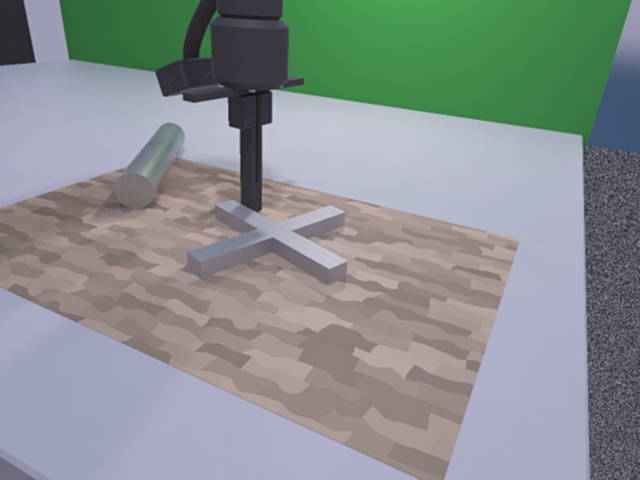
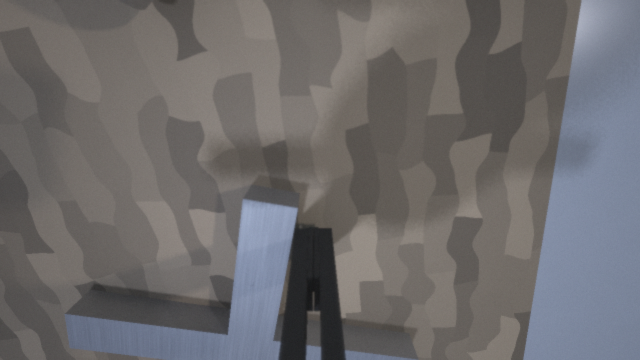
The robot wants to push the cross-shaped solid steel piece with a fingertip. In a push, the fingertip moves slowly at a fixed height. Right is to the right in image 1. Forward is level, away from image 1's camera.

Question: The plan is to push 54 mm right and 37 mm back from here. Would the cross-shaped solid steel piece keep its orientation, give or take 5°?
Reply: No.
